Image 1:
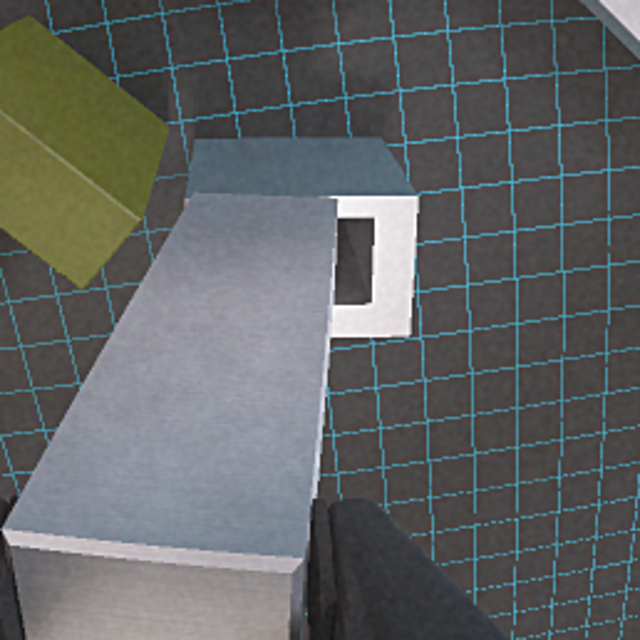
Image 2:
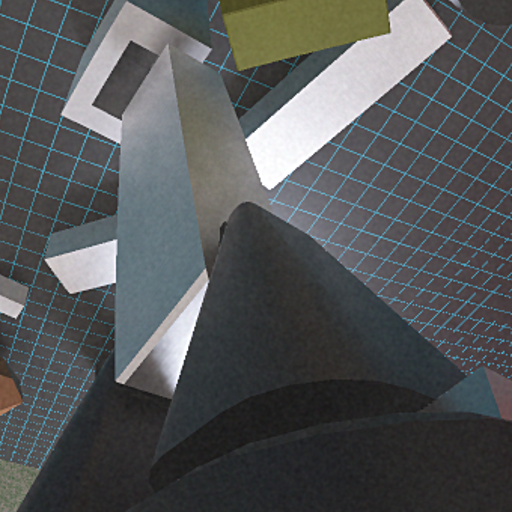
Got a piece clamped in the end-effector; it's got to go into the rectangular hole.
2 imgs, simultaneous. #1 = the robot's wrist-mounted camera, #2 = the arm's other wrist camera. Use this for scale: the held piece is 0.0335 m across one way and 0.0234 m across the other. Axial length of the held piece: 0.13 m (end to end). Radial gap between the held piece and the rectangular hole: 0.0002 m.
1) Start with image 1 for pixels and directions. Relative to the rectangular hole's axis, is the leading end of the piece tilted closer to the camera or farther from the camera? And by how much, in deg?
farther, 1°
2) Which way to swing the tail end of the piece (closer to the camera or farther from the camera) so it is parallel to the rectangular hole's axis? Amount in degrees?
farther, 1°
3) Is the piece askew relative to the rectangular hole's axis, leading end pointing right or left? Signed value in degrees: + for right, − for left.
7
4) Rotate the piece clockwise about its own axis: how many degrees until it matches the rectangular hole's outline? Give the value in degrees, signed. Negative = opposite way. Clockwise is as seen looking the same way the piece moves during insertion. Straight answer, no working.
-1
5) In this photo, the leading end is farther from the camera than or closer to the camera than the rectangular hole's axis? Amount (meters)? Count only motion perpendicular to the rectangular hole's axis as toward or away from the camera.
closer, 0.012 m
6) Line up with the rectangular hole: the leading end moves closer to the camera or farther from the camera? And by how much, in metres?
farther, 0.012 m
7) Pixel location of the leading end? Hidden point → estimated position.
(265, 241)
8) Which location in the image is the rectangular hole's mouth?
(306, 262)
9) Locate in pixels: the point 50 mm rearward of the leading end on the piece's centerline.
(239, 331)
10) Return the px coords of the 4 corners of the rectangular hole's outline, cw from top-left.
(239, 218), (375, 217), (371, 304), (240, 306)
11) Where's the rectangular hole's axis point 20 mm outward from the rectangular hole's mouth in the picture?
(313, 293)
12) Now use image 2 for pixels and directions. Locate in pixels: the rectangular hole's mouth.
(135, 87)
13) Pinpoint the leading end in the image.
(170, 92)
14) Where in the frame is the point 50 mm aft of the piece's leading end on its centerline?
(179, 154)
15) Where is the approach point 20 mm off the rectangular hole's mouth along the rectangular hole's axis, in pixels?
(132, 111)
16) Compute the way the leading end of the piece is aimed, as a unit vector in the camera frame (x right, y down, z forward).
[-0.17, -0.47, 0.86]
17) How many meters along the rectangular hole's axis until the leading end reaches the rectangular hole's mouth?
0.013 m
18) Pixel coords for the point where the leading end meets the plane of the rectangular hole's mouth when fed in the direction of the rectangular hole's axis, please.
(171, 78)
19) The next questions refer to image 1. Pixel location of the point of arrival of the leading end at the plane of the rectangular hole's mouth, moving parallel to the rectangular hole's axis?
(263, 224)
